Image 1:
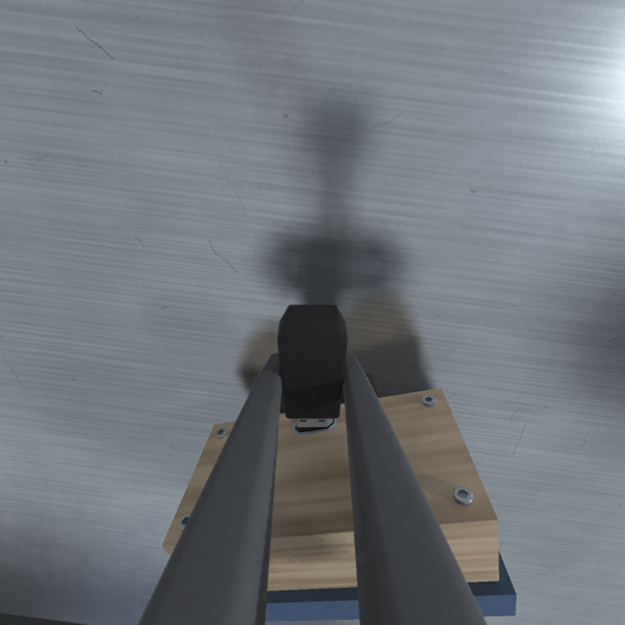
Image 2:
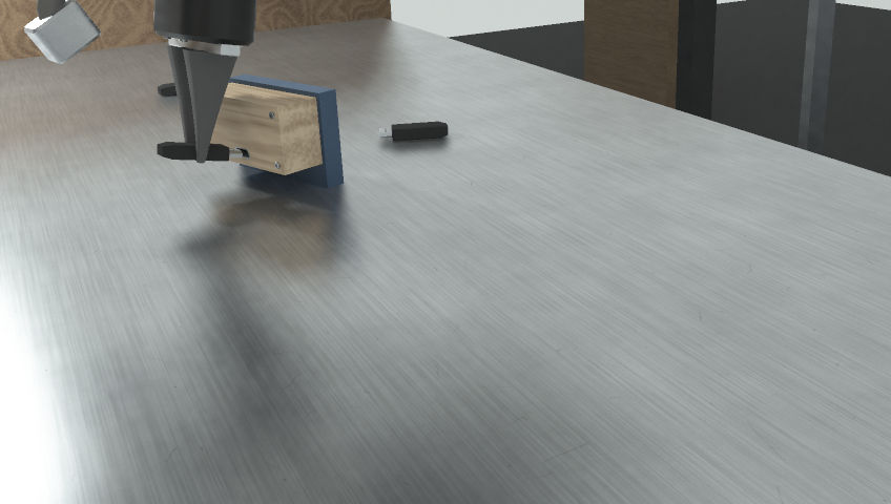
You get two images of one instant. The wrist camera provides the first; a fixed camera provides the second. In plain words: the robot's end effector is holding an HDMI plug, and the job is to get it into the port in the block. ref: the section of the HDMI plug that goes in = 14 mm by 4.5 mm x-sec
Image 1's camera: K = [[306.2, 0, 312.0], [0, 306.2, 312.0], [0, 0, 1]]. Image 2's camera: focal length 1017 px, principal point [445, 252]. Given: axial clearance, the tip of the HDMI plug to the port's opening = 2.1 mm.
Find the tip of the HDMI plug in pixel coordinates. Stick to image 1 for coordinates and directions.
[312, 421]
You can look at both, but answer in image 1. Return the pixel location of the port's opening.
[314, 425]
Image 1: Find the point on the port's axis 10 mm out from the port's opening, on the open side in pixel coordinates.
[305, 404]
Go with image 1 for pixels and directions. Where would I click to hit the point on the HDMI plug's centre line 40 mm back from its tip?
[312, 341]
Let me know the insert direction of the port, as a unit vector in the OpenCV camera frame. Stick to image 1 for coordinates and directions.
[0.28, 0.85, 0.45]
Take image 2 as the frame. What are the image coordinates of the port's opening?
[241, 152]
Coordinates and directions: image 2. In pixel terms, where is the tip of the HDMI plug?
[239, 153]
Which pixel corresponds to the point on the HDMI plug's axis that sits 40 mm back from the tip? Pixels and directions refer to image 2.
[175, 150]
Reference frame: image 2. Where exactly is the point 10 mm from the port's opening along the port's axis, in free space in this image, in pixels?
[228, 156]
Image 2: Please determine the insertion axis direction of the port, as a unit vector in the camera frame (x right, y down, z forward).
[0.68, -0.30, 0.67]
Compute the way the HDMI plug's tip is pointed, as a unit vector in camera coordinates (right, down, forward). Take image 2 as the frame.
[0.86, -0.01, 0.52]
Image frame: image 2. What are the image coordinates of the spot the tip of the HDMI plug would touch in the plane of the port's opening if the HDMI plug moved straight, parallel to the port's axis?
[241, 152]
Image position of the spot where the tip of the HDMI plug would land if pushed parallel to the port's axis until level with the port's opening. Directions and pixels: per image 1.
[314, 425]
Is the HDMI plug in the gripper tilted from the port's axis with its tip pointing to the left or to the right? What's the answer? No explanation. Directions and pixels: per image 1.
left
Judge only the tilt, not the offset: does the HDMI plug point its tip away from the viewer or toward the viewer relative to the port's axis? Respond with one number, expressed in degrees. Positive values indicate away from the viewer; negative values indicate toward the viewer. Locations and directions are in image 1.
18
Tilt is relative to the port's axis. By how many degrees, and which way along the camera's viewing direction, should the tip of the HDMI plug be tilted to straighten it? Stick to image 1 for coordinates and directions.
18° toward the camera
